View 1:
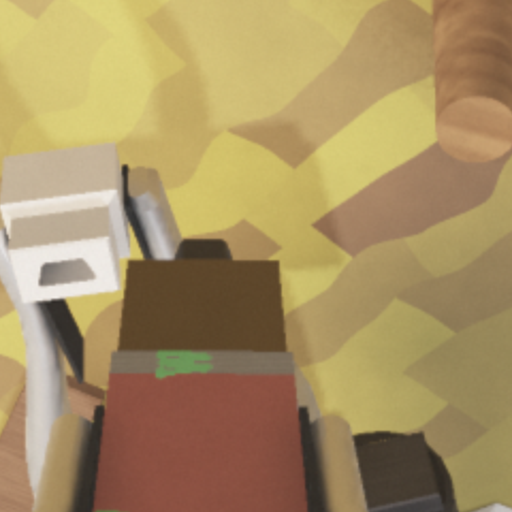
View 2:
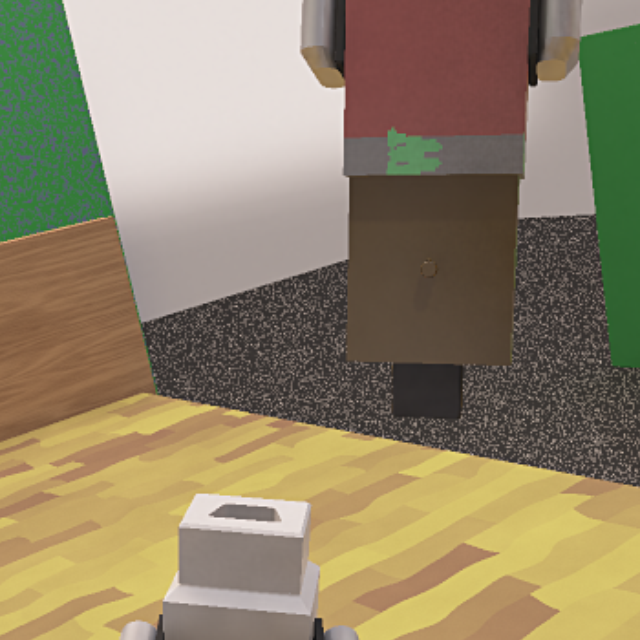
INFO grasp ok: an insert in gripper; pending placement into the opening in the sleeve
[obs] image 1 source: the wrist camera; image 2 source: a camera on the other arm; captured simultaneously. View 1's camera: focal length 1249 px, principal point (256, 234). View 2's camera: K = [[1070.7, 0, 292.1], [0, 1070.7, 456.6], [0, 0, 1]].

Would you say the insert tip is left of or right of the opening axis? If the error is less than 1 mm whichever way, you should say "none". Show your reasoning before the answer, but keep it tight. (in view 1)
Tip at (203, 252), opening at (65, 272)
Gap along the axis ≈ 11.2 mm
Pushed straight in, it lands at (198, 202)
Its miss has a component of 135.3 px right
Scale that way ≈ 6.83 px/mm
Offset = 135.3 / 6.83 = 19.8 mm
So: Right

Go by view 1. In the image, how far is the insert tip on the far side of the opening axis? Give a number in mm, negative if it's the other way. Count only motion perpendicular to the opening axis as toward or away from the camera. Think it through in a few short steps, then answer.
View 1: tip at (203, 252), opening at (65, 272)
View 2: tip at (427, 415), opening at (247, 512)
Let g be the gap along the axis, d the offset away from view 1's camera, and s the offset to the right in view 1
s ≈ 19.8 mm
In view 1 it looks -3.1 mm out along the axis: 0.65 g + 0.75 d - 0.06 s = -3.1
In view 2 it looks 12.9 mm out along the axis: 0.92 g - 0.37 d - 0.1 s = 12.9
Solving: g = 11.2 mm, d = -12.3 mm
So: -12.3

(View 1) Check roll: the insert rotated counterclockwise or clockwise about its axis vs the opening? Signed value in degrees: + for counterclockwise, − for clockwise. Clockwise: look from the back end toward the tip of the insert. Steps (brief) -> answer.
Across its tip, its midline runs from (172, 251) to (234, 252)
Matched to the opening, that would run from (172, 255) to (234, 248)
So it's rolled about 8° clockwise
So: -8

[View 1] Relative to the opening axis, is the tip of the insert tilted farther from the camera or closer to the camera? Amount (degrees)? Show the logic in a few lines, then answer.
If it were straight, the insert would be seen about 40° from end-on
It's seen about 32° from end-on
Its back end leans 40 - 32 = 8° closer to the camera, so its tip points farther from the camera
So: Farther, 8°
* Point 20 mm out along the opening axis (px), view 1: (63, 367)
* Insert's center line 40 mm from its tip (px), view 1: (201, 441)
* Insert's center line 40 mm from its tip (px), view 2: (437, 83)
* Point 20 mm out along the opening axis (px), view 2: (252, 353)
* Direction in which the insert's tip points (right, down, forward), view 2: [-0.01, 0.98, 0.18]
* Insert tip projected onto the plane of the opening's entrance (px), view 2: (420, 497)

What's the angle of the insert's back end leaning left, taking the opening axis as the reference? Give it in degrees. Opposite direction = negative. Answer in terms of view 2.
3

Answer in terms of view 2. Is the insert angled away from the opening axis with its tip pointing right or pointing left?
Right
